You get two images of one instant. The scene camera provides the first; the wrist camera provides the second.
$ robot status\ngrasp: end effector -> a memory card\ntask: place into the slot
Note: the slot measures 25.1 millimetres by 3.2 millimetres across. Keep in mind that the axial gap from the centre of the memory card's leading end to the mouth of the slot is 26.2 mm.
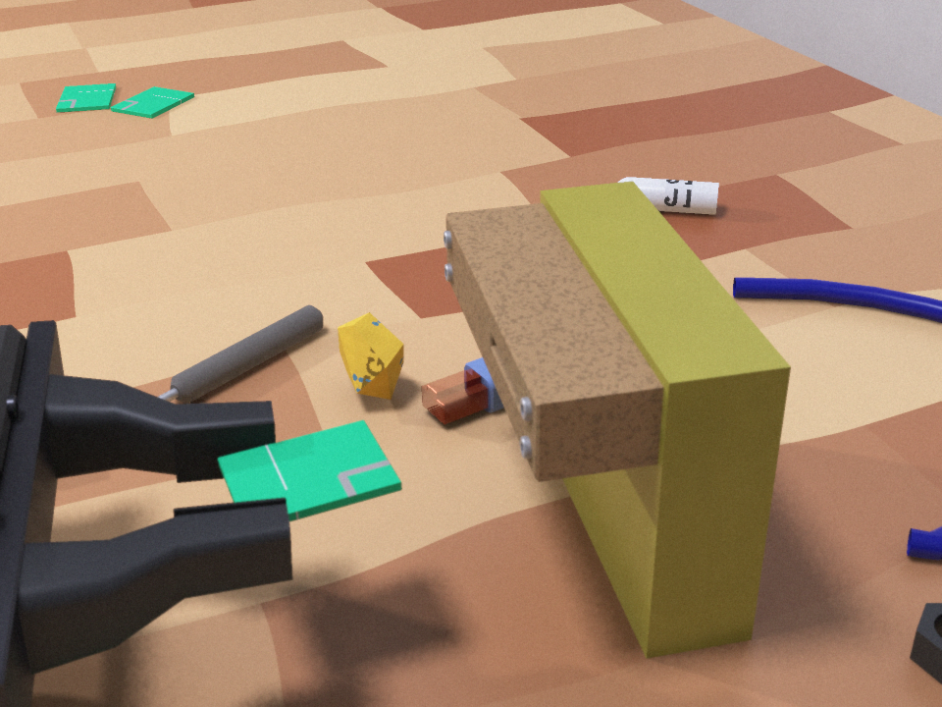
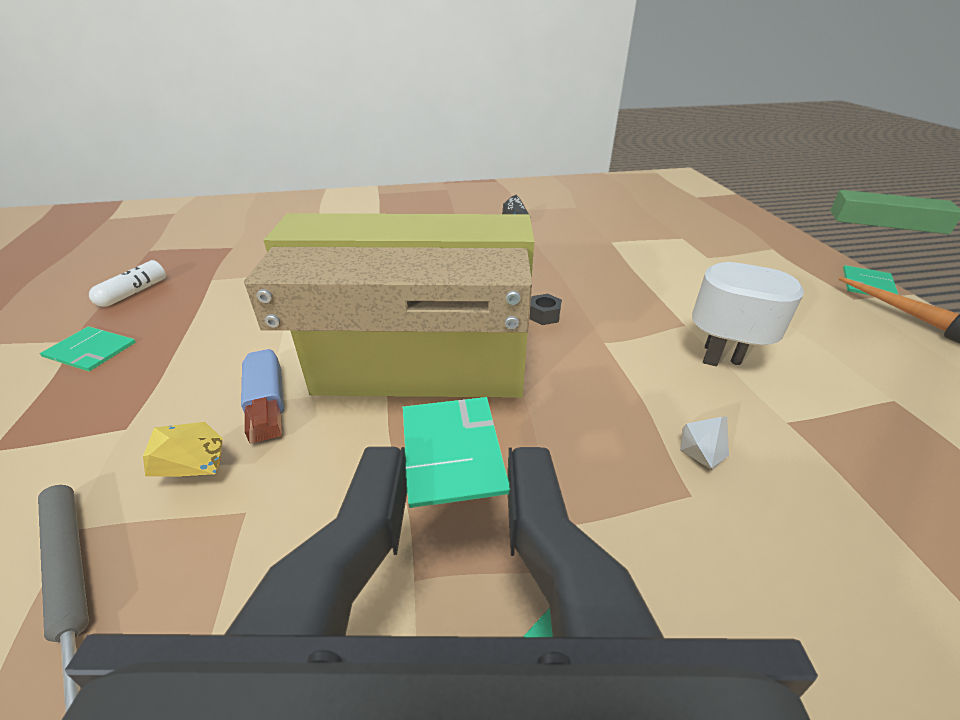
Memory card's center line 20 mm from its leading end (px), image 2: [453, 458]
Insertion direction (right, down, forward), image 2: [0.01, -0.62, 0.79]
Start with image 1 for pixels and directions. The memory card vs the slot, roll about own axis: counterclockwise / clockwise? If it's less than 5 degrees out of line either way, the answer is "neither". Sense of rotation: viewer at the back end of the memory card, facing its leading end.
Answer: neither
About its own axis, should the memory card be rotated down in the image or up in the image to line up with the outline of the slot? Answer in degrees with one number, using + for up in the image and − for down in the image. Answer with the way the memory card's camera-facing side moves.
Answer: 0
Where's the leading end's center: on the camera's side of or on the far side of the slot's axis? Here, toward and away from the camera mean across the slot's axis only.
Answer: Far side
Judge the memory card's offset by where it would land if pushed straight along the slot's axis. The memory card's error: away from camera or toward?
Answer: Away from the camera.
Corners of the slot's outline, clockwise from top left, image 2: [406, 301], [488, 302], [488, 311], [407, 310]
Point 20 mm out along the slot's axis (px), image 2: [442, 345]
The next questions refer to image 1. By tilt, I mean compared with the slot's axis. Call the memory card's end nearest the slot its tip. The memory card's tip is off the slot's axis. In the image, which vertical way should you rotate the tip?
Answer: Down
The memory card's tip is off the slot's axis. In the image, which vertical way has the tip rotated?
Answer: Up
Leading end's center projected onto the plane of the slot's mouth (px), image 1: [504, 436]
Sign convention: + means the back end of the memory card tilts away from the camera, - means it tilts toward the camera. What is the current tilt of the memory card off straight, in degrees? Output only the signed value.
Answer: -8
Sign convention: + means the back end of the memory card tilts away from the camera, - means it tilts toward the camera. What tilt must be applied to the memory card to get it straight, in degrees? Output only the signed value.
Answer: +8
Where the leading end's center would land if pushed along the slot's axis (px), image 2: [450, 349]
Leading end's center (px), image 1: [382, 453]
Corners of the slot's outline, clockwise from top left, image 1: [490, 333], [519, 396], [519, 409], [490, 346]
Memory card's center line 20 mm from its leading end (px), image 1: [289, 478]
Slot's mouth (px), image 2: [447, 306]
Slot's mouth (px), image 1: [504, 370]
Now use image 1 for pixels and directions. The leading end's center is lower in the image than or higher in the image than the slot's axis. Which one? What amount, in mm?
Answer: 14 mm lower
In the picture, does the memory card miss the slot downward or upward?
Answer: It misses downward in the picture.
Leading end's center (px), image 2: [445, 403]
